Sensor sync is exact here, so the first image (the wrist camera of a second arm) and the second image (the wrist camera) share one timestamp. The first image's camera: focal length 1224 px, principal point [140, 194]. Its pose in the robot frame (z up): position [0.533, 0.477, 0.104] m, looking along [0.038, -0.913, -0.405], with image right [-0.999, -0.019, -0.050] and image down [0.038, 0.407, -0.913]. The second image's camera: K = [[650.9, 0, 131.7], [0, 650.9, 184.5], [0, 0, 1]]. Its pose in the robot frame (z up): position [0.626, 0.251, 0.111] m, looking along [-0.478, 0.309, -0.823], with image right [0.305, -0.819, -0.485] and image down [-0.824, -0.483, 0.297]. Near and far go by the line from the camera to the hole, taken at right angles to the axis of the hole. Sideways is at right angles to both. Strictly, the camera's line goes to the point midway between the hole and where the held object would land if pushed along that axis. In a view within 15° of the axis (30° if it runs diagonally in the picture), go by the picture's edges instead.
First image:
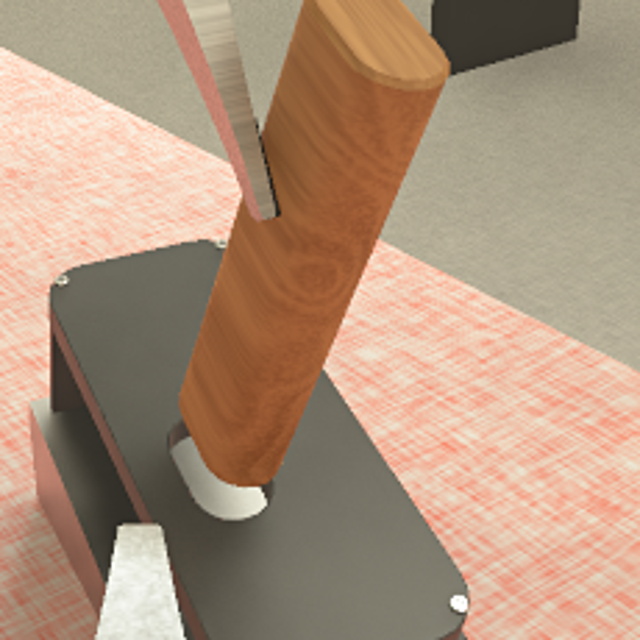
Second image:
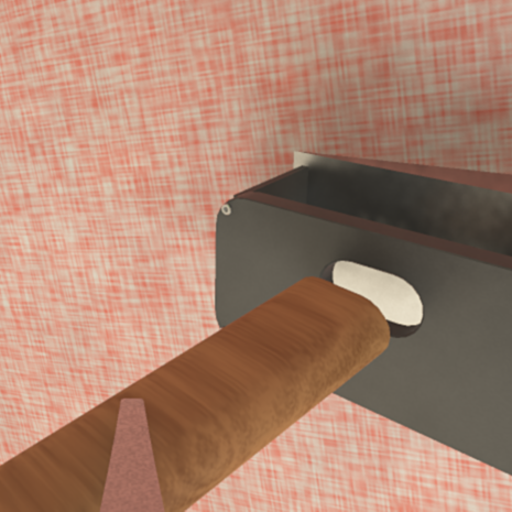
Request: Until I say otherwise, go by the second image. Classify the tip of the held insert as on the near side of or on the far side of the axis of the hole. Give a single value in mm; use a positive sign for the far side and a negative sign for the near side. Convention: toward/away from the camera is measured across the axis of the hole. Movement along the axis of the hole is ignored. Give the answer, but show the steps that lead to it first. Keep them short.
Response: The second image: tip at [341, 313], hole at [368, 298]
The first image: tip at [228, 432], hole at [219, 463]
Let g be the gap along the axis, d the offset away from the second image's camera, and s the offset downward in the second image
s ≈ -1.2 mm
In the second image it looks 8.4 mm out along the axis: 0.58 g + 0.81 d = 8.4
In the first image it looks 0.9 mm across the axis (right is positive): 0.99 d + 0.12 s = 0.9
Solving: g = 13.0 mm, d = 1.1 mm
So: 1.1
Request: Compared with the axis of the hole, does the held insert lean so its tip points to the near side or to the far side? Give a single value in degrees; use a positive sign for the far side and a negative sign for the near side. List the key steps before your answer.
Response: If it were straight, the held insert would be seen about 38° from end-on
It's seen about 46° from end-on
Its tail end leans 46 - 38 = 8° to the far side, so its tip points to the near side
So: -8
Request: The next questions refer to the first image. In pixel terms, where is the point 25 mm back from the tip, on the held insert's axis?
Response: [253, 363]
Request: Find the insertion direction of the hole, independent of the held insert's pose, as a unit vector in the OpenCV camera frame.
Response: [-0.05, 0.78, 0.62]
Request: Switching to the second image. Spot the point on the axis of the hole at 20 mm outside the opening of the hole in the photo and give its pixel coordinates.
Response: [334, 324]
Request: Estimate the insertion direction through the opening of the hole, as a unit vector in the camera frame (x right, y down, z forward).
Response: [0.70, -0.25, 0.66]
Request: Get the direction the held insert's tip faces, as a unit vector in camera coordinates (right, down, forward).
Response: [0.77, -0.31, 0.56]
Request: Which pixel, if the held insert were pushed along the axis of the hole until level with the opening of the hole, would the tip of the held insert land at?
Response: [363, 296]
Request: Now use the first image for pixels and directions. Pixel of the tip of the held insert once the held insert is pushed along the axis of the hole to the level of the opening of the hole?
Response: [222, 468]
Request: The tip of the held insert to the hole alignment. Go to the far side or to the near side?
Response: Far side
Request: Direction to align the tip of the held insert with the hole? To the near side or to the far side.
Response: Far side
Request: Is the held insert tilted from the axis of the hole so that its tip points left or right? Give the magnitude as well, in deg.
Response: Left, 8°
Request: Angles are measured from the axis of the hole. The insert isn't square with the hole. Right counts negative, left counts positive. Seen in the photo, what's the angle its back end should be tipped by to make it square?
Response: 8°
